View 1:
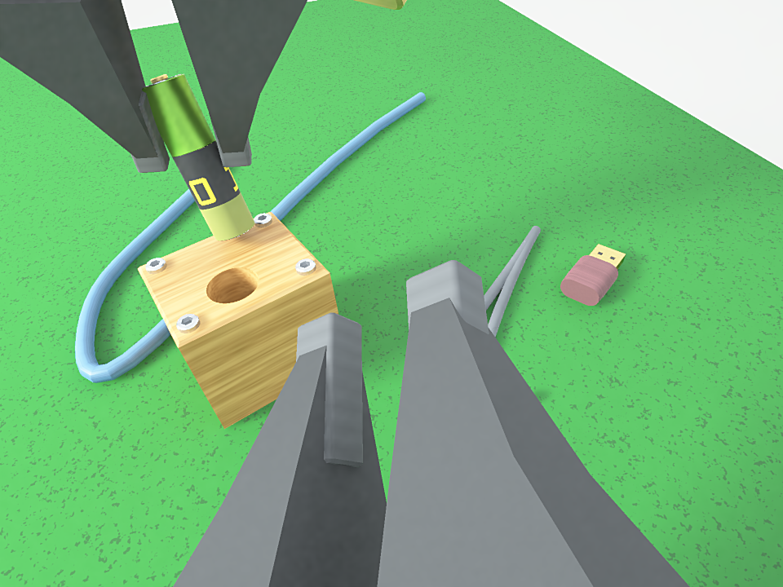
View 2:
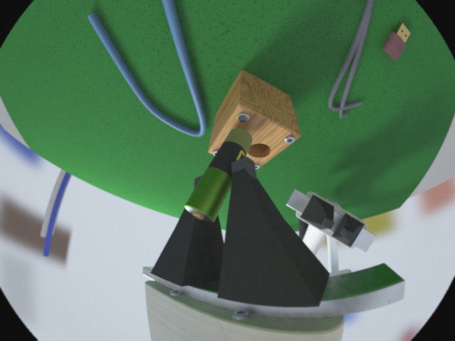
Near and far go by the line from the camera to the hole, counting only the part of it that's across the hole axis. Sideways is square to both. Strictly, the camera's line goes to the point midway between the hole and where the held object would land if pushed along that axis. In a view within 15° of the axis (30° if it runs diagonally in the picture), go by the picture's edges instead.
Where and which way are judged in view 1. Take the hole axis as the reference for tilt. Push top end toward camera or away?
toward
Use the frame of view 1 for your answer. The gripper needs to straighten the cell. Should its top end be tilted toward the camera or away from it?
toward
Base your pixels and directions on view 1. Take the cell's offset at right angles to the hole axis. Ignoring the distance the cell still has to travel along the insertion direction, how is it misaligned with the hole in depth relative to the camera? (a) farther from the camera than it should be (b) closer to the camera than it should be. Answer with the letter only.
a
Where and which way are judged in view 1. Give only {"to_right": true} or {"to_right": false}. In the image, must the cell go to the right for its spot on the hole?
{"to_right": false}
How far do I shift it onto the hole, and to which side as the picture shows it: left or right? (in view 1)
6.9 mm to the left
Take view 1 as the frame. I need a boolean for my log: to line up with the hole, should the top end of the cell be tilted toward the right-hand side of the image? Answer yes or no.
yes
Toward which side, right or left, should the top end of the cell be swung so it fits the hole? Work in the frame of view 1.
right
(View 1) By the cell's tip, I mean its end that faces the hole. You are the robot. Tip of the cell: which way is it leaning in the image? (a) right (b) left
a
